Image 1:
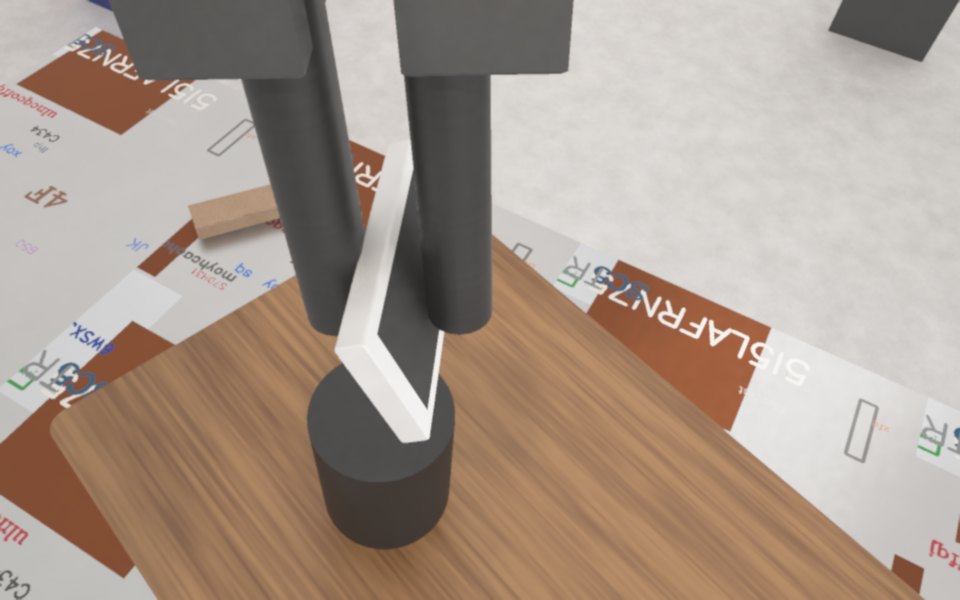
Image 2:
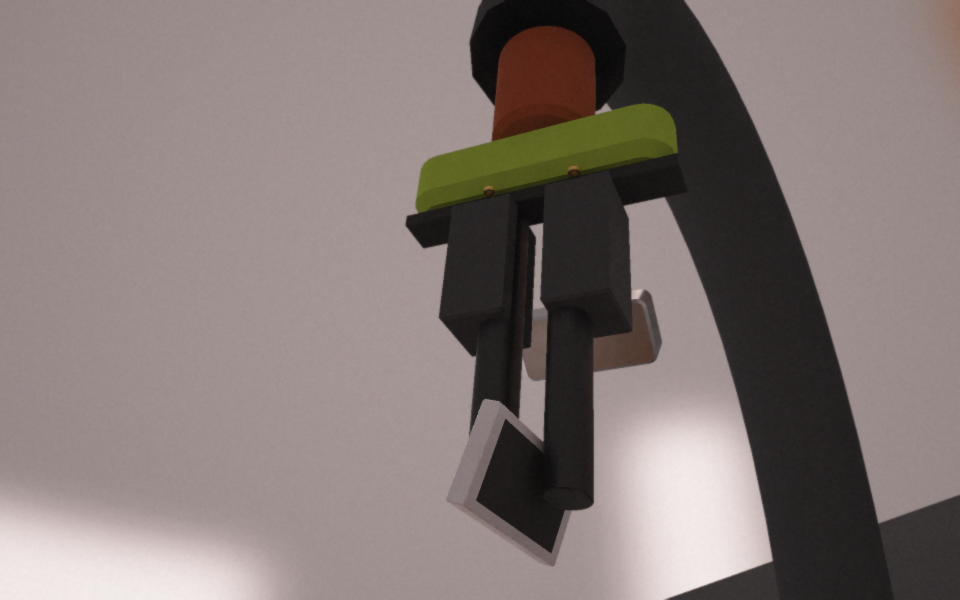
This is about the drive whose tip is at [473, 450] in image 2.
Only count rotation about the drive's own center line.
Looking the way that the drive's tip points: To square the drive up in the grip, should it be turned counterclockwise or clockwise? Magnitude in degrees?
Clockwise, 18 degrees
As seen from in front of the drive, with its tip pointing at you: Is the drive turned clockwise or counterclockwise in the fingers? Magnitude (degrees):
Clockwise, 18 degrees
